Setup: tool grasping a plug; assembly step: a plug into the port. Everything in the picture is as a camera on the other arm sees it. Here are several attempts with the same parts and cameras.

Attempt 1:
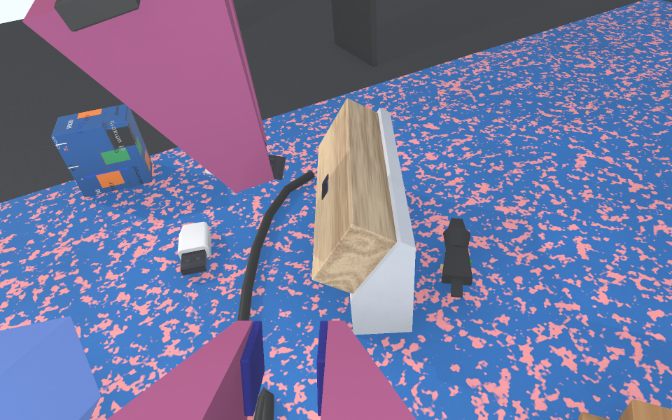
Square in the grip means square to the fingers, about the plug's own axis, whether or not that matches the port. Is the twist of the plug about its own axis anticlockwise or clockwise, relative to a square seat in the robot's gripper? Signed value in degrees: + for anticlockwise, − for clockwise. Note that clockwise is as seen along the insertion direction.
4
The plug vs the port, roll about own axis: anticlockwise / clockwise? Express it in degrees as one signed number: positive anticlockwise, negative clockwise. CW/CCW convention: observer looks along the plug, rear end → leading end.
0
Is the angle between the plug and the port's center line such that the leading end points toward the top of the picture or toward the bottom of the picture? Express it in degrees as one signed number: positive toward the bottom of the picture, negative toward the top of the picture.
-15
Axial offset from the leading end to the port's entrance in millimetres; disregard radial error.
21.1 mm

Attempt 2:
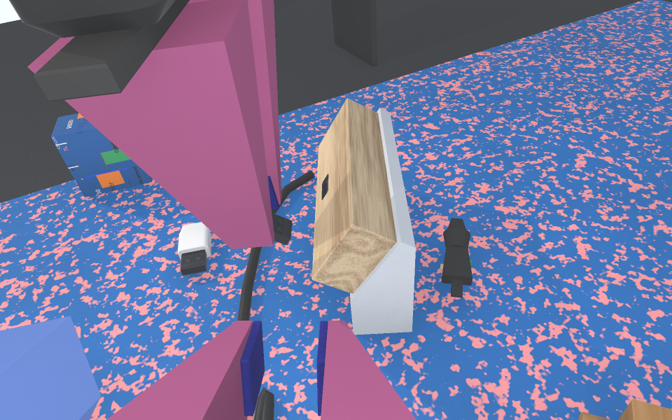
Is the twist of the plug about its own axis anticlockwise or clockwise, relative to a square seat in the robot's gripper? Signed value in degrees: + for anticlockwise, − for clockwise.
5
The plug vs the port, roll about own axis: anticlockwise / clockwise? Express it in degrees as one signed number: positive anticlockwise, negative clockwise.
2
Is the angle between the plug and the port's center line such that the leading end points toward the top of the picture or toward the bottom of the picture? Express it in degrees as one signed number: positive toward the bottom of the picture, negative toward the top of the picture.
0
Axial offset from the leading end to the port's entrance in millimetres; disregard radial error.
9.7 mm

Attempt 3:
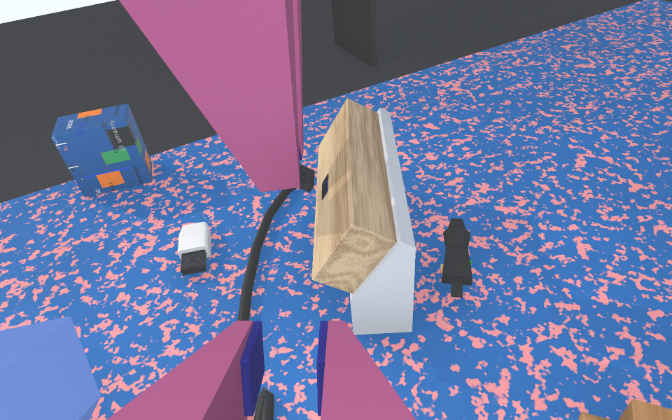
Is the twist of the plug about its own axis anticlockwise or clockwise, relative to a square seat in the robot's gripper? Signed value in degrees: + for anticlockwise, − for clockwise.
0
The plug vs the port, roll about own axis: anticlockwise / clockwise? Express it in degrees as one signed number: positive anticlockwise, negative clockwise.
0
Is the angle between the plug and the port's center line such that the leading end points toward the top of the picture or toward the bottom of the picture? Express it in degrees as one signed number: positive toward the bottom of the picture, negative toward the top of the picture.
0
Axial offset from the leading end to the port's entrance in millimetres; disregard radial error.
6.4 mm

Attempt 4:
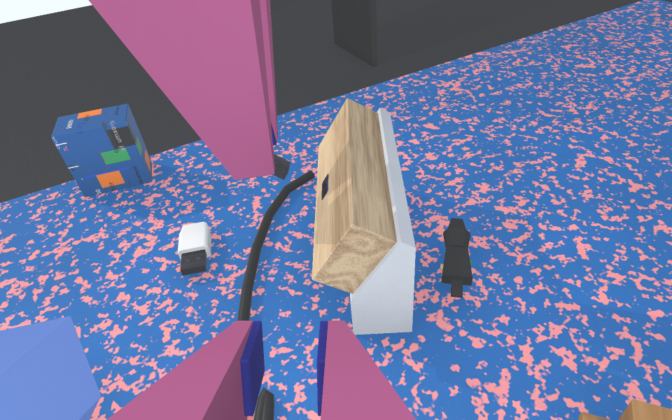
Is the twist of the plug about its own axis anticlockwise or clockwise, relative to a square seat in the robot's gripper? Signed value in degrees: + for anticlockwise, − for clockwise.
11
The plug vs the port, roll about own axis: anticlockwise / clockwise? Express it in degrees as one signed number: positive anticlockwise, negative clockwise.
11
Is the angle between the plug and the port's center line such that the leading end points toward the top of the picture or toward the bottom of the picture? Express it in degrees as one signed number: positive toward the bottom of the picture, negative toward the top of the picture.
3
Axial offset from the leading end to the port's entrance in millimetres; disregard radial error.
18.9 mm

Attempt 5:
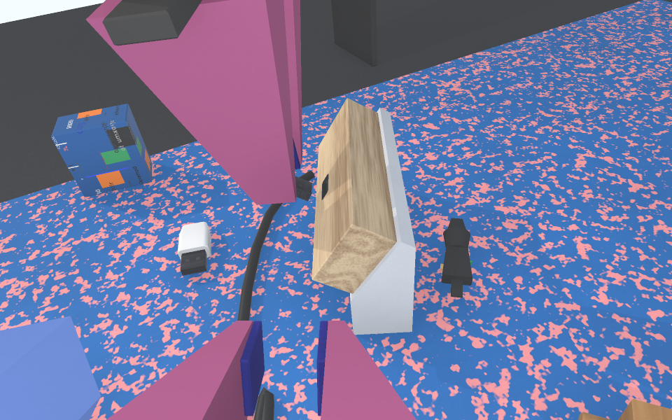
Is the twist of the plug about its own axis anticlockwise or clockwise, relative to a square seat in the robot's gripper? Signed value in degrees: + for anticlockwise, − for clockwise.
19
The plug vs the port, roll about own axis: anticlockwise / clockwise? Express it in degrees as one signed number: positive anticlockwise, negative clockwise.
13
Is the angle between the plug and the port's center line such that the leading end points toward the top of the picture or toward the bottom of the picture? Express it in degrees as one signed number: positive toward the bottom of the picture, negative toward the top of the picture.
-1
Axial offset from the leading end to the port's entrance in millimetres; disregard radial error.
5.7 mm

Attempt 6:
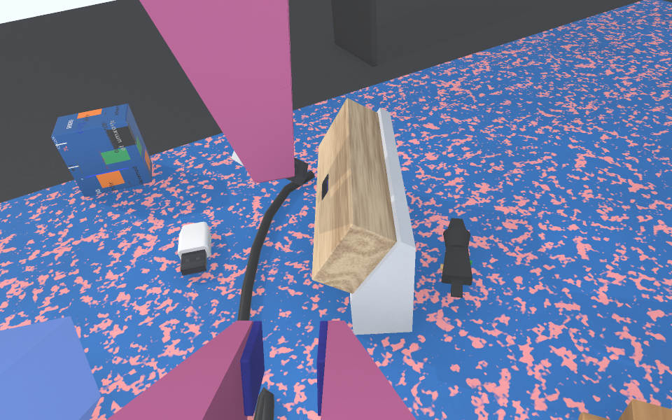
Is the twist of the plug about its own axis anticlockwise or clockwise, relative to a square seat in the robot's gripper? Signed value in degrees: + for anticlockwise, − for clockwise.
-7
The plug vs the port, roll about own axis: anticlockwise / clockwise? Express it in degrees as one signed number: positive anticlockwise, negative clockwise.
-1
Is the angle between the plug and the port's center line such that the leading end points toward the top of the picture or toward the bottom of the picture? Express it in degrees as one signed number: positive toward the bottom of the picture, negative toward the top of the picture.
1
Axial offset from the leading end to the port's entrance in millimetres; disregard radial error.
10.9 mm

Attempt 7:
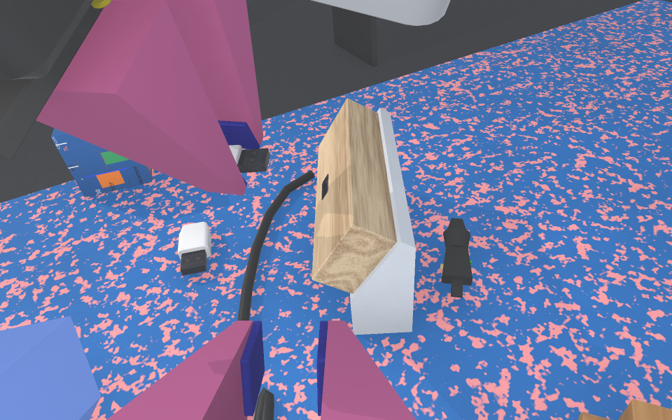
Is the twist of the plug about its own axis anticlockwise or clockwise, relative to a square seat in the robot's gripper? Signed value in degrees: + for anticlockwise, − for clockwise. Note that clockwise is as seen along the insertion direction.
23
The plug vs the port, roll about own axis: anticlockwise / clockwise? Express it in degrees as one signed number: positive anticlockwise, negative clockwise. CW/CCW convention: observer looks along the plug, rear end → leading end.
-1
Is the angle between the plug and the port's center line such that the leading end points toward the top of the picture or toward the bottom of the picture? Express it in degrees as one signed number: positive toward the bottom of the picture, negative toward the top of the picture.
-26
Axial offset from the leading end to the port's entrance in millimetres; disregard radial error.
29.0 mm
